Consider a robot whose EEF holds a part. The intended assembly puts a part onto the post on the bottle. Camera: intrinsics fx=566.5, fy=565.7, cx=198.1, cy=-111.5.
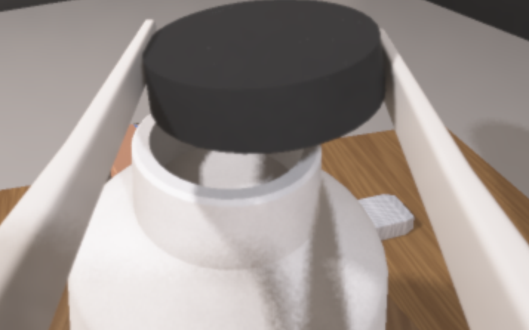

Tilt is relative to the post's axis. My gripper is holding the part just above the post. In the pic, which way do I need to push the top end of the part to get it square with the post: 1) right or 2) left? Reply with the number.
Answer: 1
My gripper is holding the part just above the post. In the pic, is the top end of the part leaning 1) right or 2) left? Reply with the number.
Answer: 2
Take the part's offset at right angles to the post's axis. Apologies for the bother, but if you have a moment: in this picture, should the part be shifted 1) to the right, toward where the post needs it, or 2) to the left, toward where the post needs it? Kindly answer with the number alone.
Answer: 2
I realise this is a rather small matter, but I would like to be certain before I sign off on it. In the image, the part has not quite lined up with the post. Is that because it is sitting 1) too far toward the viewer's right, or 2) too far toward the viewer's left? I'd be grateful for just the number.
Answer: 1
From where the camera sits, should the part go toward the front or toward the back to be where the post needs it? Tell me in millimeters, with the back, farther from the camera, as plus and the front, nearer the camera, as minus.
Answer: +10.7 mm
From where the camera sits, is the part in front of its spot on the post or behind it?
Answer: in front
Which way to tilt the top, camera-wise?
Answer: Toward the camera.
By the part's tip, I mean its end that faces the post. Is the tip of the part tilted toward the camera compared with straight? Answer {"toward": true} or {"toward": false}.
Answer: {"toward": true}
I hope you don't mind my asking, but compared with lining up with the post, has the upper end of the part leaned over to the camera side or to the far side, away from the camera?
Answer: Far side
